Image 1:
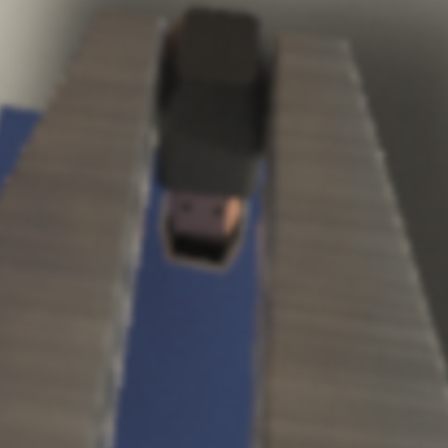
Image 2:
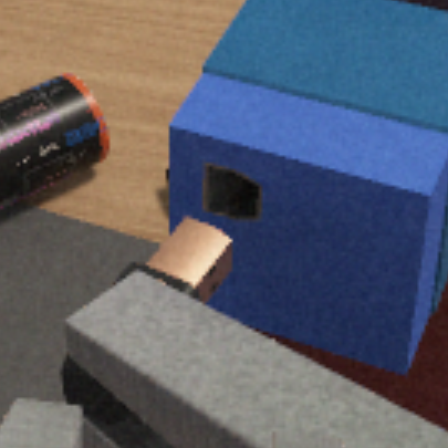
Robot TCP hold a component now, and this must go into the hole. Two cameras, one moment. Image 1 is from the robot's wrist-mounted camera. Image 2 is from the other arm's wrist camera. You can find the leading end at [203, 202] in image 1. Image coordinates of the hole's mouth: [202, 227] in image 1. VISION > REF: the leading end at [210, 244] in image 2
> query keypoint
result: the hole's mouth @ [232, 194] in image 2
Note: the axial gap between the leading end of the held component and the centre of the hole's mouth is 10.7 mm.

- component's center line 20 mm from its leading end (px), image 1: [212, 108]
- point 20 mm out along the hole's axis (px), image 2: [180, 285]
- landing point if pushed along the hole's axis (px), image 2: [237, 197]
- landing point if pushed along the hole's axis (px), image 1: [198, 233]
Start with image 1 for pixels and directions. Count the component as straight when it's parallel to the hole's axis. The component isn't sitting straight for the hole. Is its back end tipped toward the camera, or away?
Away
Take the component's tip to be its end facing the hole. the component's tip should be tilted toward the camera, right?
no
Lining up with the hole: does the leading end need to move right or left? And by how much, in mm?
0.3 mm right
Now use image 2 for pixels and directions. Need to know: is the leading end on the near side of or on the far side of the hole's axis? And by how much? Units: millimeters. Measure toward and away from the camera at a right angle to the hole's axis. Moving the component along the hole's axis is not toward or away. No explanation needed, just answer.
0.0 mm
